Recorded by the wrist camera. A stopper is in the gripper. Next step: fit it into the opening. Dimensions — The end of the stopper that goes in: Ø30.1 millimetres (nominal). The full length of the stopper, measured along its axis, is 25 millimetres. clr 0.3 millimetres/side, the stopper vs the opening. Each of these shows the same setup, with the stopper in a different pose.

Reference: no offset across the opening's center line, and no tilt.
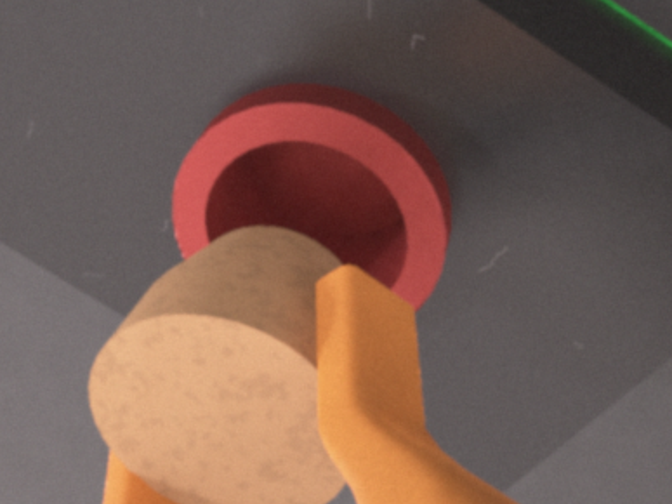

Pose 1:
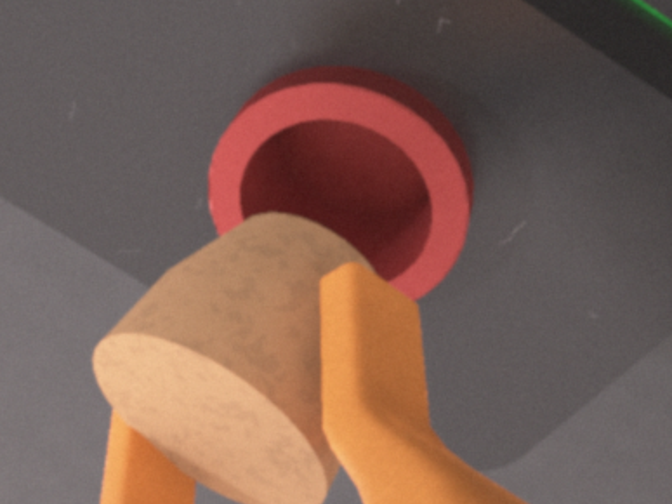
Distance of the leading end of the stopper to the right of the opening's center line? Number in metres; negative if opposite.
0.001

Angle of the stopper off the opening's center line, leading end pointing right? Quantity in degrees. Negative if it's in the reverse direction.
10
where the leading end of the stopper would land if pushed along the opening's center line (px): (350, 179)

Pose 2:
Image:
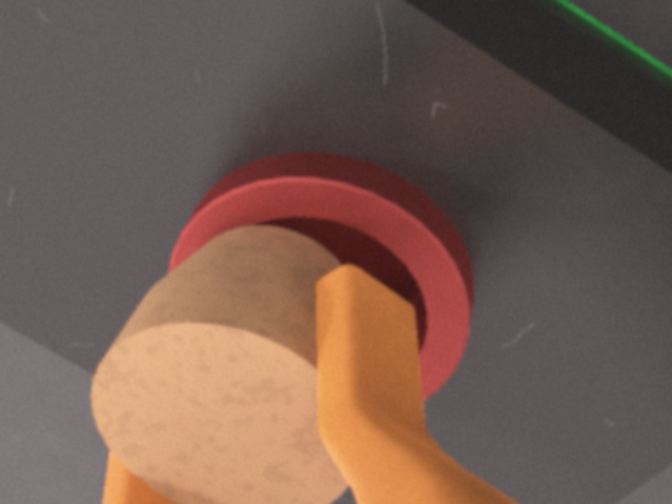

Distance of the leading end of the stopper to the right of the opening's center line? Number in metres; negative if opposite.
-0.006

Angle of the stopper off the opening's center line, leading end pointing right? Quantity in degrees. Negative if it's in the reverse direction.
-1
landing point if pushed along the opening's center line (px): (272, 295)

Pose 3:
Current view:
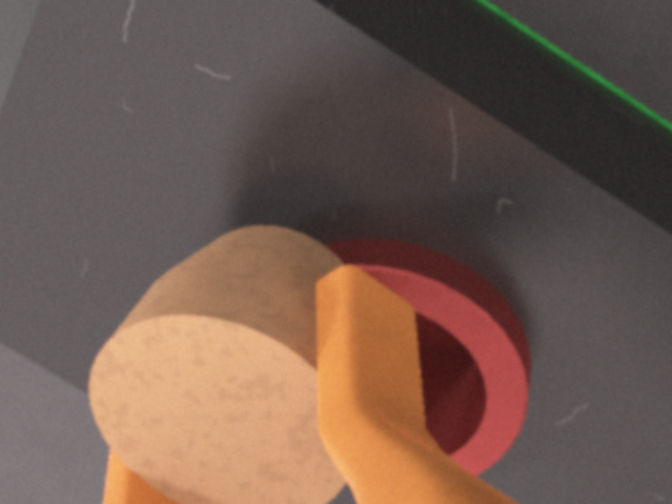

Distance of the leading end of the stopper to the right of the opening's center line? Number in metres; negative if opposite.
-0.017

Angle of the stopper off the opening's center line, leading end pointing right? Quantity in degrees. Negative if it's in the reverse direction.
0
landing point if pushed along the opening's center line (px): (278, 294)
